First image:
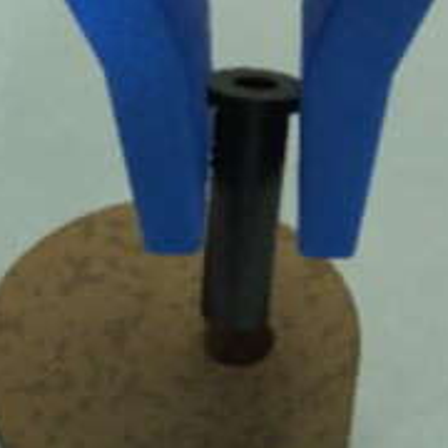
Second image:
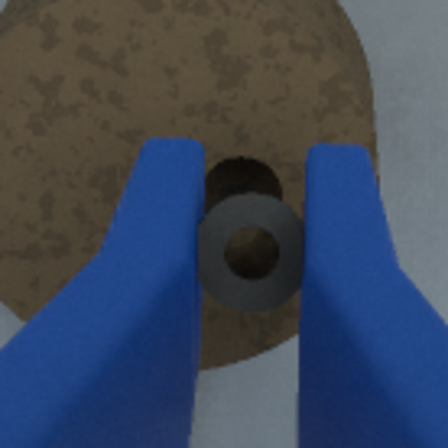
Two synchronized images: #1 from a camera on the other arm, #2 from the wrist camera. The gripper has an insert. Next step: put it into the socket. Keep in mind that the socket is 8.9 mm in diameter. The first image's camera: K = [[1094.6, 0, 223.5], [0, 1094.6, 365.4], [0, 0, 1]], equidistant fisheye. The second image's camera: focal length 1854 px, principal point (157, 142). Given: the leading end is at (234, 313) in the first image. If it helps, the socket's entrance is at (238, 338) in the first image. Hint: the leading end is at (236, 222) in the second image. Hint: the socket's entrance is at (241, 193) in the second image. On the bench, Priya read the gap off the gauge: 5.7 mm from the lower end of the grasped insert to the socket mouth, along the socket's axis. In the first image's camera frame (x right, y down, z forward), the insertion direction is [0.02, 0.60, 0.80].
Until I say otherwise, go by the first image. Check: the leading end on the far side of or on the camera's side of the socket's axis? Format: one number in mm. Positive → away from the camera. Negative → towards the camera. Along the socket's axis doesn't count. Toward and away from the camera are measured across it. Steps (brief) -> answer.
The first image: leading end at (234, 313), socket at (238, 338)
The second image: leading end at (236, 222), socket at (241, 193)
Let g be the gap along the axis, d the offset away from the first image's camera, and s the offset to the right in the first image
s ≈ -0.4 mm
In the first image it looks 3.0 mm out along the axis: 0.62 g + 0.78 d = 3.0
In the second image it looks 3.2 mm out along the axis: 0.43 g - 0.9 d - 0.1 s = 3.2
Solving: g = 5.8 mm, d = -0.7 mm
Answer: -0.7
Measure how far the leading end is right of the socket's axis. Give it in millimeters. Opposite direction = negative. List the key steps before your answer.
Leading end at (234, 313), socket at (238, 338)
Gap along the axis ≈ 5.7 mm
Pushed straight in, it lands at (235, 343)
Its miss has a component of 3.3 px left
Scale that way ≈ 8.24 px/mm
Offset = 3.3 / 8.24 = 0.4 mm
Answer: -0.4
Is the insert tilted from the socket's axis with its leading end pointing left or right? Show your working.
Leading end at (234, 313)
20 mm back along its center line: (248, 154)
If it were straight, that would be at (231, 189)
The difference has a component of 19.0 px right
At about 9.44 px/mm, that's 19.0 / 9.44 = 2.0 mm
Its tail end leans asin(2.0 / 20) = 6° that way, so its leading end points left
Answer: Left
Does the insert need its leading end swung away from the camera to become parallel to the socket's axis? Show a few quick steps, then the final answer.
If it were straight, the insert would be seen about 40° from end-on
It's seen about 60° from end-on
Its tail end leans 60 - 40 = 20° away from the camera, so its leading end points towards the camera
Answer: Yes
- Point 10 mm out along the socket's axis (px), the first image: (237, 284)
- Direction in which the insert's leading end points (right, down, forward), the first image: [-0.07, 0.84, 0.53]
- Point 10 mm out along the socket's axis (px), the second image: (238, 234)
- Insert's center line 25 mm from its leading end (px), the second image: (249, 249)
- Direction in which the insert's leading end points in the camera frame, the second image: [-0.01, -0.06, 1.00]
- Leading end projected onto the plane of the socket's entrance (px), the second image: (238, 199)
